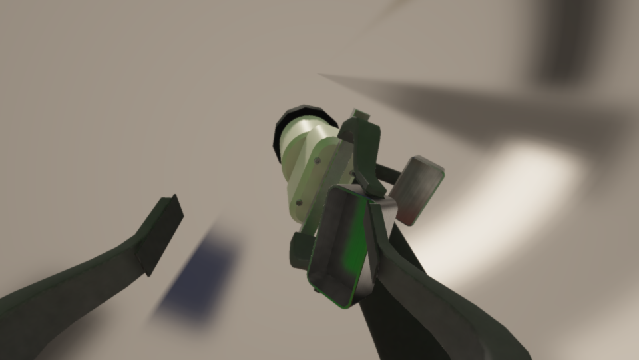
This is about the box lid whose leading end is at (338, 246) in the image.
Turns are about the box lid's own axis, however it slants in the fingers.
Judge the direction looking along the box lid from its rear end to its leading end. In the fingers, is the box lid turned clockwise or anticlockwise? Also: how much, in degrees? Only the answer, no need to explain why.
12 degrees clockwise

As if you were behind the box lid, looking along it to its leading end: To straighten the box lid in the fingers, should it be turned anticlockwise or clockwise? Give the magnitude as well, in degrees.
12 degrees anticlockwise

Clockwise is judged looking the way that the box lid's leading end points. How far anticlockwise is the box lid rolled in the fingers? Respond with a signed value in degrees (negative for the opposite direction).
-12

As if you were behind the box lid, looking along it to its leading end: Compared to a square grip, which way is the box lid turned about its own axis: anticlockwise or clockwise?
Clockwise
